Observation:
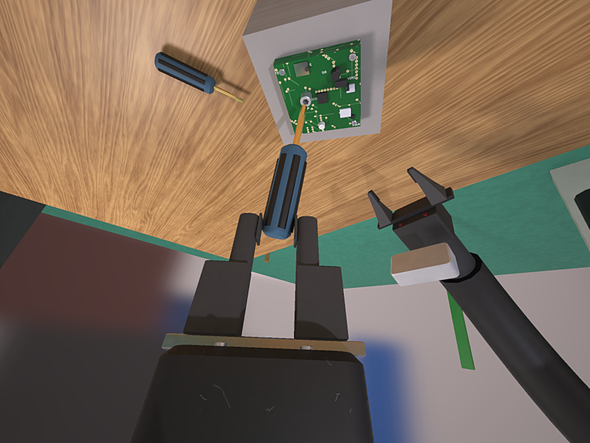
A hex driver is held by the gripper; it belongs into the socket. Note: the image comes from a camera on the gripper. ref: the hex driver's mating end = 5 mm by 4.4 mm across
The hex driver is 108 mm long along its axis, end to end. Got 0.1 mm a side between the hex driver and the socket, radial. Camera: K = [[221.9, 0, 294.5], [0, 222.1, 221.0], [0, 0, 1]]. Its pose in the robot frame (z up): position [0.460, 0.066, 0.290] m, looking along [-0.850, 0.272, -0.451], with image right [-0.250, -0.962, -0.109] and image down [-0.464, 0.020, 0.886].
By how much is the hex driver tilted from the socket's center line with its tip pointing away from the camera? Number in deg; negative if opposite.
-13

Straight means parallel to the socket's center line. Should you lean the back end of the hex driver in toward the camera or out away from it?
toward

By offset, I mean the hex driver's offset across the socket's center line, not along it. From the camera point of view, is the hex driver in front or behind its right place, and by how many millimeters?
In front, 1.7 mm

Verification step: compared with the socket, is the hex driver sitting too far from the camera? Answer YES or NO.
NO

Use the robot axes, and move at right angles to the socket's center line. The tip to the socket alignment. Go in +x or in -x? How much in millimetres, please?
1.8 mm -x

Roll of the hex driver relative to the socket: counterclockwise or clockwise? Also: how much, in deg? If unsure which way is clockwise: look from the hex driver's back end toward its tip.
Unclear from this view: probably between 24 degrees clockwise and 17 degrees counterclockwise. I'd look again from closer, or from another side.

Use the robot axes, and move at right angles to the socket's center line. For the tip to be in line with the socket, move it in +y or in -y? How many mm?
0.0 mm

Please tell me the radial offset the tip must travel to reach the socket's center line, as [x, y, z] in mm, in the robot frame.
[-1.8, 0.0, 0.0]

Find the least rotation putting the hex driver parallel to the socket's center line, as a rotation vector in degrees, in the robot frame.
[8, 11, 0]

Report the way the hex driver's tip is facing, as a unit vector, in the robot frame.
[0.19, -0.14, -0.97]

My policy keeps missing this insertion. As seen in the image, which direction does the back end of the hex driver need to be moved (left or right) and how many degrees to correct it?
Right, 4 degrees

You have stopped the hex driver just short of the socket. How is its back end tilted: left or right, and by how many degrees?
Left, 4°

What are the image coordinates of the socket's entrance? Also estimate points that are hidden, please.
(305, 102)

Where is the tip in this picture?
(304, 106)

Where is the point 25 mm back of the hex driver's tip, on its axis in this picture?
(298, 133)

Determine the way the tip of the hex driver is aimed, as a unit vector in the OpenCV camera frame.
[0.19, -0.95, 0.24]

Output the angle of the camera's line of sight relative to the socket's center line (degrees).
35

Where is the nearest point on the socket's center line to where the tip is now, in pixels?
(304, 108)

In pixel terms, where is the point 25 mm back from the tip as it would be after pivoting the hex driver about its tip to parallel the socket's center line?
(301, 128)

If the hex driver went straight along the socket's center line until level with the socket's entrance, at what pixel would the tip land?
(305, 100)
